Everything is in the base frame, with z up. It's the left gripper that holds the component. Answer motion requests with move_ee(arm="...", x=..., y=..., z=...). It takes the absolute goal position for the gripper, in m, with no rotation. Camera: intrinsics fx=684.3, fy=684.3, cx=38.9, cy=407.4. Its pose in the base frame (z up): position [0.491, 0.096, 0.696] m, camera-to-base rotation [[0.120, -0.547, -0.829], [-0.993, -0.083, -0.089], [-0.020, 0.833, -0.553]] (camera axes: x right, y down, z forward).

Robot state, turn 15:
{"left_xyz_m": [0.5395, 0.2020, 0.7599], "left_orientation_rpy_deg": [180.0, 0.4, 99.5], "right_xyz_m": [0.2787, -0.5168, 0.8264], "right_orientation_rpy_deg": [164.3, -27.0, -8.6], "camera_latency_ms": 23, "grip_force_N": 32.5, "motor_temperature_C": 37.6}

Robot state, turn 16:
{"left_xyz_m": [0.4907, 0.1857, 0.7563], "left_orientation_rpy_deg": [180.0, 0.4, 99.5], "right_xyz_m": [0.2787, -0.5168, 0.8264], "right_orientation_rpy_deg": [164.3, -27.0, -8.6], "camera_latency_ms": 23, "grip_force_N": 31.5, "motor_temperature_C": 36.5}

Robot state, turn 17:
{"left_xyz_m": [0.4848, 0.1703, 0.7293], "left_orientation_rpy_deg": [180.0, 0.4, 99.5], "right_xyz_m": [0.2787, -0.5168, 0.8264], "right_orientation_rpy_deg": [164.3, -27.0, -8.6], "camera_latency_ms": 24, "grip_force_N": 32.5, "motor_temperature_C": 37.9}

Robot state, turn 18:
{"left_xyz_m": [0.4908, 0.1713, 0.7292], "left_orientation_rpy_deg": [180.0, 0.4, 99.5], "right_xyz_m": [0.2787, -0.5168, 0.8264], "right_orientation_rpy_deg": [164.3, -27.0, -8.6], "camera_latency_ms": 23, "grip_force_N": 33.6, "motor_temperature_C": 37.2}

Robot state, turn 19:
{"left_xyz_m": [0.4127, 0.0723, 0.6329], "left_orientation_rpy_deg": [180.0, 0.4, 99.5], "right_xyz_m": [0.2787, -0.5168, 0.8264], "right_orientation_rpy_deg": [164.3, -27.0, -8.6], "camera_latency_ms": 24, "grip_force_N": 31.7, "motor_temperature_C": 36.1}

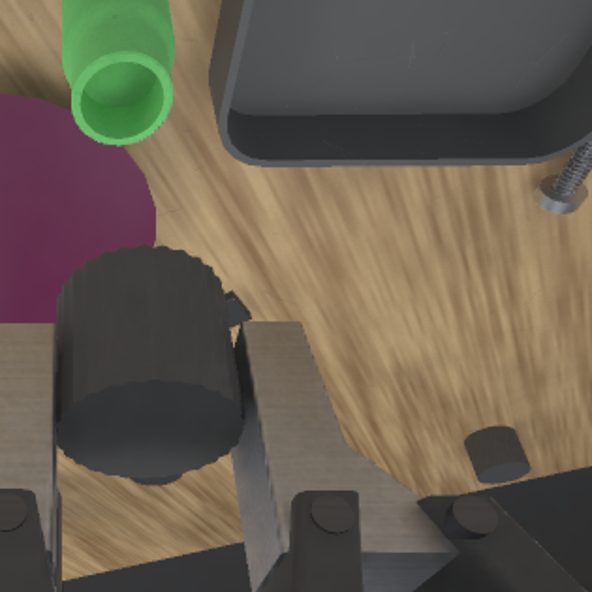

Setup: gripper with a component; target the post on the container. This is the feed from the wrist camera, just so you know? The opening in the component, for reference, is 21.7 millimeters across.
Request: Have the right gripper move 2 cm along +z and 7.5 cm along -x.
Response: move_ee(arm="right", x=0.2037, y=-0.5168, z=0.8464)
